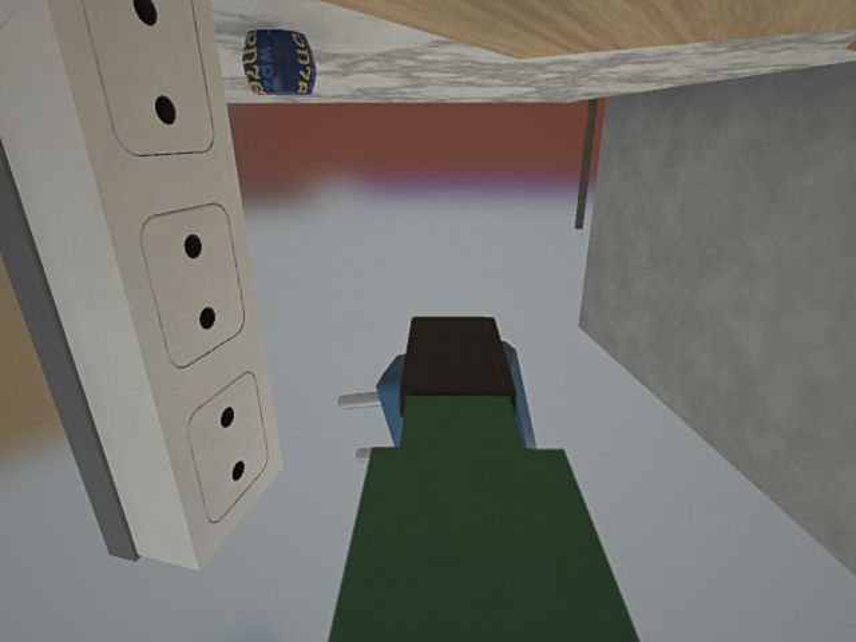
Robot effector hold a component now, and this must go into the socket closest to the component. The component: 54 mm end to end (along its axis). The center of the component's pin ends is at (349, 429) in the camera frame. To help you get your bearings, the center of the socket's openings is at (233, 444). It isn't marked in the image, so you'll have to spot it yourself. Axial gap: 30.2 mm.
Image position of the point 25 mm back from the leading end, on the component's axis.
(425, 423)

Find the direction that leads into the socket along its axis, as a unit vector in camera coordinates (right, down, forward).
[-0.97, -0.09, 0.24]

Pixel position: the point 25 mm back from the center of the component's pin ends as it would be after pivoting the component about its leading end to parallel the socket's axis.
(428, 441)

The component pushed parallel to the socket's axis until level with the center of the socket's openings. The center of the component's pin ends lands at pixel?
(263, 416)

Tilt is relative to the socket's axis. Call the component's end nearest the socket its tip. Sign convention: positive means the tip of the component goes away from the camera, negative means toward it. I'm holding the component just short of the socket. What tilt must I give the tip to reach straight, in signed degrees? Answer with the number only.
-10

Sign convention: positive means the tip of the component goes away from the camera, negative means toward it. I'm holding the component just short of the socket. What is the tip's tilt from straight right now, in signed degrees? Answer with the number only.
10

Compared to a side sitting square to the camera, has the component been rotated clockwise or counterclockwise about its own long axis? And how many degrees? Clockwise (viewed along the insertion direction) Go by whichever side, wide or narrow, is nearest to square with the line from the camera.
counterclockwise, 31°

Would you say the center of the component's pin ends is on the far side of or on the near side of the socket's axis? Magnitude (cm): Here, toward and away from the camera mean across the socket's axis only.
far side, 1.2 cm

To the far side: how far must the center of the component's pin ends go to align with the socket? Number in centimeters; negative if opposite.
-1.2

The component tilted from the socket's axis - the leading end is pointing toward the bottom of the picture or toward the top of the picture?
down

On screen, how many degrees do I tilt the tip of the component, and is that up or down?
11°, up

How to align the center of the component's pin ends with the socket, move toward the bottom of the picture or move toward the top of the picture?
down

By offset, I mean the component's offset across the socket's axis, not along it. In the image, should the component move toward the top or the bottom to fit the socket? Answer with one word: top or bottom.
bottom

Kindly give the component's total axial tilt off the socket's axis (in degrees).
15°
